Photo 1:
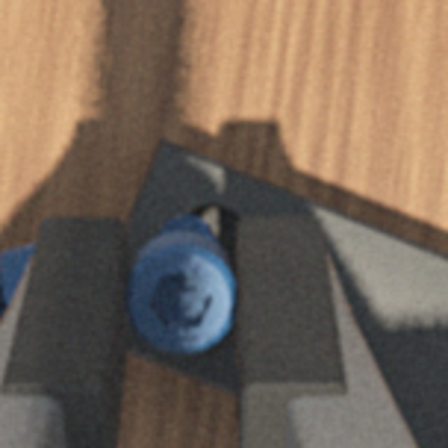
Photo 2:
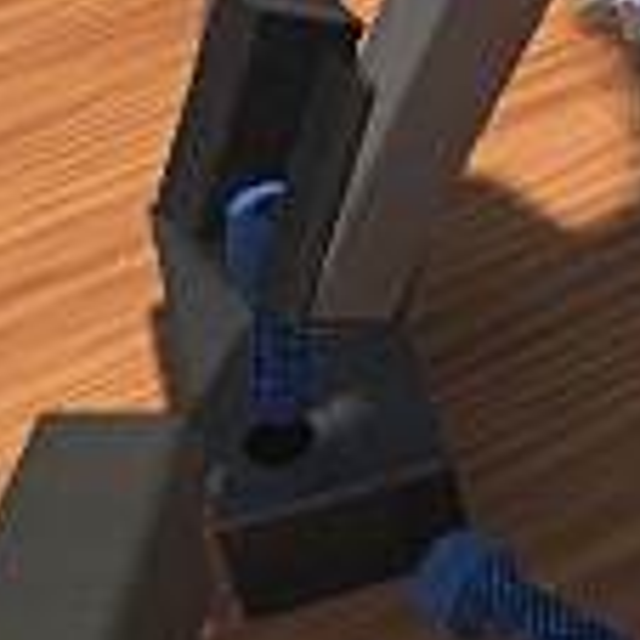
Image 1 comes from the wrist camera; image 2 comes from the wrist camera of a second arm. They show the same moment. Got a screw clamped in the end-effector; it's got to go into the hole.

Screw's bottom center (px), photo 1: [186, 242]
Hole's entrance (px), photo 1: [212, 237]
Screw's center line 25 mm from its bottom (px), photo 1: [181, 293]
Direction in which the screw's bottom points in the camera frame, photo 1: [0.00, -0.20, 0.98]
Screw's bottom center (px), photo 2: [285, 404]
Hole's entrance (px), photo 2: [279, 439]
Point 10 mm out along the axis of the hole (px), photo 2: [262, 382]
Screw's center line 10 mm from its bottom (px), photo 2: [283, 336]
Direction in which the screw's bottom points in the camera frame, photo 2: [-0.08, 0.81, 0.58]
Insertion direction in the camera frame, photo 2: [0.10, 0.72, 0.69]
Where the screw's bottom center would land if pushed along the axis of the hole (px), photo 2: [299, 450]
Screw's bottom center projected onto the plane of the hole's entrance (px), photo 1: [188, 242]

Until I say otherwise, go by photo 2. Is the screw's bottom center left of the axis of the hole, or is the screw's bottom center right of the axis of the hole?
Right

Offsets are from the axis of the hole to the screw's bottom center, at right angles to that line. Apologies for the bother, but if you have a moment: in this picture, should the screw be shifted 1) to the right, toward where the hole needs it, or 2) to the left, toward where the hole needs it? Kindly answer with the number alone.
2

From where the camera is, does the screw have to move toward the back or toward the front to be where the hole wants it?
back

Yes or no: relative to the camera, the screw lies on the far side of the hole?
No

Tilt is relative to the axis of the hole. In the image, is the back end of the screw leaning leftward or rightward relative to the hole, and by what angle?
Rightward, 12.5°

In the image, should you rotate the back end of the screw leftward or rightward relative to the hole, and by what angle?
Leftward, 12.5°

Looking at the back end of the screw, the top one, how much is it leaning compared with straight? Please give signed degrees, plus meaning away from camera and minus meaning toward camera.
+4.7°
